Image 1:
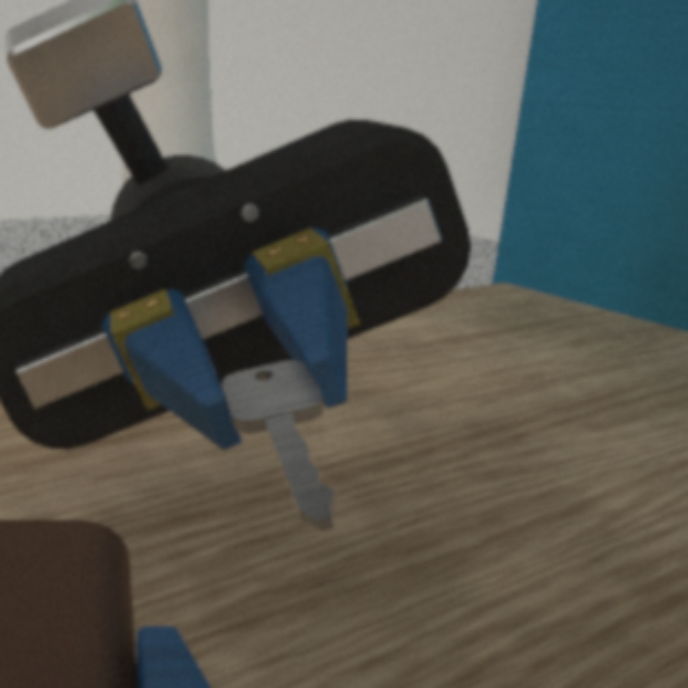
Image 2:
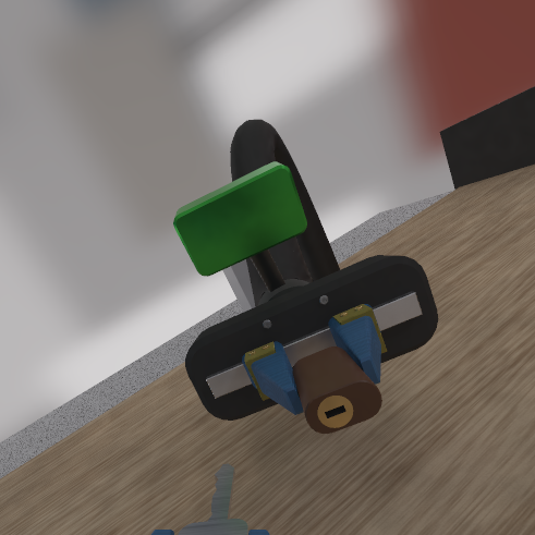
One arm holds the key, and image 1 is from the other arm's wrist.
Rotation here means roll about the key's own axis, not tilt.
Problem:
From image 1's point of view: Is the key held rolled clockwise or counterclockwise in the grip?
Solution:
Clockwise
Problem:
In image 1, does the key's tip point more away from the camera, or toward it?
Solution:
Toward
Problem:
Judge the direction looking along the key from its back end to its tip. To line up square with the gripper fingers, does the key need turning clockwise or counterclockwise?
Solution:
Clockwise
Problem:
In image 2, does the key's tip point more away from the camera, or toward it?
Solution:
Away
